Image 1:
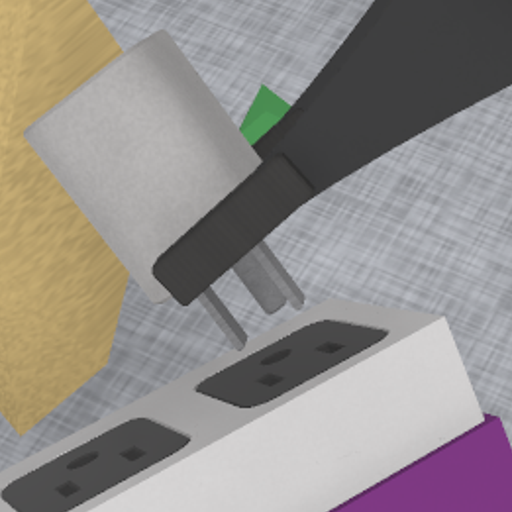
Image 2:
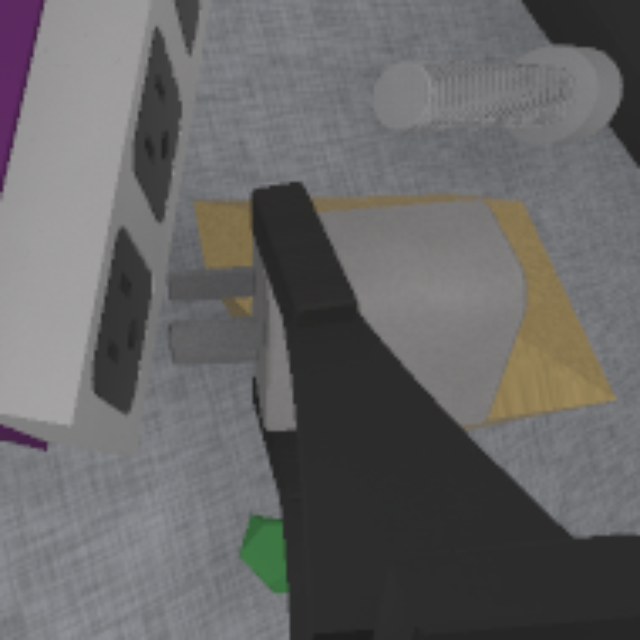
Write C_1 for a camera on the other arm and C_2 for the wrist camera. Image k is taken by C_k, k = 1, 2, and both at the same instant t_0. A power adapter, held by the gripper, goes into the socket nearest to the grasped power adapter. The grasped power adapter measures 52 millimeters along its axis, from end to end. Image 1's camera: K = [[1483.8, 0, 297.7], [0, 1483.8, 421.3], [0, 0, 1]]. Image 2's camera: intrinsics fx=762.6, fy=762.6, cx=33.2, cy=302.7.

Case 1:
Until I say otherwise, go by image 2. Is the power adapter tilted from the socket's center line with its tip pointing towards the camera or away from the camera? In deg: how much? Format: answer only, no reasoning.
10° towards

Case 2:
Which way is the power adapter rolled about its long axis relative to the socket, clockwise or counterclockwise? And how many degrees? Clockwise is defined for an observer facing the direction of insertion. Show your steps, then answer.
Across its tip, its midline runs from [169, 304] to [171, 360]
Matched to the socket, that would run from [168, 294] to [172, 369]
So it's rolled about 30° clockwise
So: 30° clockwise

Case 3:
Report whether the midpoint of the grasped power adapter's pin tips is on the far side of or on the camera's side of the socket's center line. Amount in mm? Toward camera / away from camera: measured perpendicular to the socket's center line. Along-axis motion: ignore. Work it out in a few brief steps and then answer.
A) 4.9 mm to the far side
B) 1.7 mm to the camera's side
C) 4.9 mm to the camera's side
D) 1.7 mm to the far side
Image 2: tip at [170, 331], socket at [126, 326]
Image 1: tip at [275, 317], socket at [288, 360]
Let g be the gap along the axis, d the offset away from image 2's camera, and s the offset downward in image 2
s ≈ 0.0 mm
In image 2 it looks 8.1 mm out along the axis: 0.97 g + 0.25 d = 8.1
In image 1 it looks 0.9 mm across the axis (right is positive): -0.53 d + 0.85 s = 0.9
Solving: g = 8.8 mm, d = -1.7 mm
So: B

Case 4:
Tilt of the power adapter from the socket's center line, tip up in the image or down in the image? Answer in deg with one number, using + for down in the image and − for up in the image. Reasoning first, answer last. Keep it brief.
Tip at [170, 331]
50 mm back along its center line: [470, 315]
If it were straight, that would be at [484, 367]
The difference has a component of 52.0 px up in the image
At about 6.12 px/mm, that's 52.0 / 6.12 = 8.5 mm
Its back end leans asin(8.5 / 50) = 10° that way, so its tip points down in the image
So: 10
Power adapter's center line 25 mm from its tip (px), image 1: [190, 204]
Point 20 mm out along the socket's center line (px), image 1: [245, 260]
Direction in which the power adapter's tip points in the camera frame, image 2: [-0.98, 0.06, 0.19]
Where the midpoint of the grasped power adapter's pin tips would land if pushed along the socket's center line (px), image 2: [123, 325]
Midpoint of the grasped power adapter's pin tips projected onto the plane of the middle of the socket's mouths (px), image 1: [293, 360]

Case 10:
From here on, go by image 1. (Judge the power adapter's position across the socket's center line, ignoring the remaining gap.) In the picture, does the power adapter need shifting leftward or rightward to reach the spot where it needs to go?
It needs shifting leftward.

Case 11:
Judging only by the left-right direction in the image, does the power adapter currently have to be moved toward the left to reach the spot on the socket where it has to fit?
Yes
